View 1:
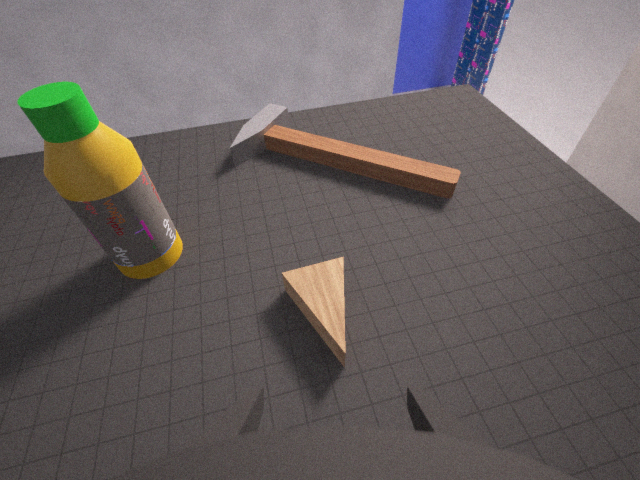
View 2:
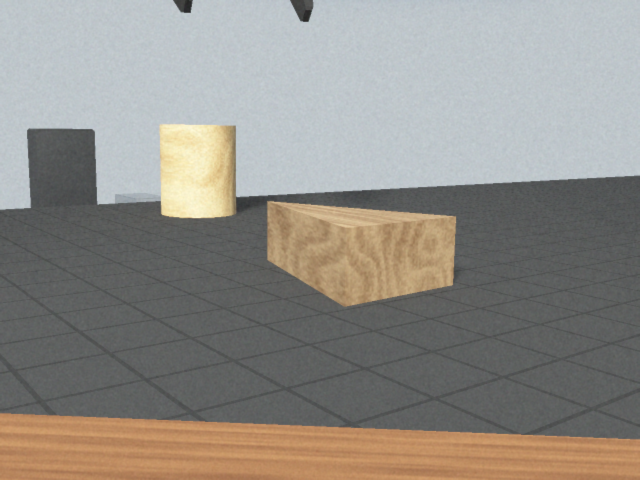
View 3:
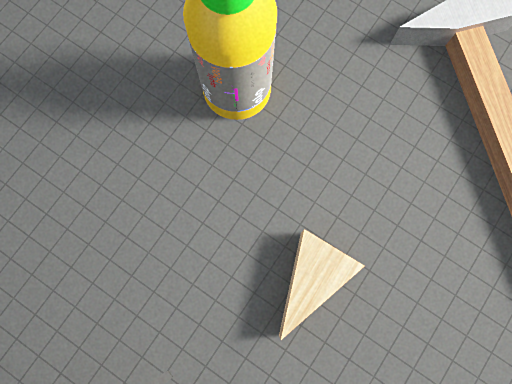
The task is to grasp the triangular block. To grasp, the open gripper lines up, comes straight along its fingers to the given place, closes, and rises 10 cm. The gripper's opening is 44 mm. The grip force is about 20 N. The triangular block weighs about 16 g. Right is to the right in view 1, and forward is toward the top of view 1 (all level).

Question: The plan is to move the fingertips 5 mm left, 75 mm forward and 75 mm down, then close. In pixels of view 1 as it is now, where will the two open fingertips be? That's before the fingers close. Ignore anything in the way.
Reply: (287, 308) and (358, 307)

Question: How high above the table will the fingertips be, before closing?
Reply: 13 mm

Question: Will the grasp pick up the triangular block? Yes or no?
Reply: Yes

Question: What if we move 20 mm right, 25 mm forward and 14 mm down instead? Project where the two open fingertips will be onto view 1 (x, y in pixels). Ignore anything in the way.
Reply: (328, 339) and (443, 339)

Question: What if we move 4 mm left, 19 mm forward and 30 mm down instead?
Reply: (269, 372) and (377, 371)
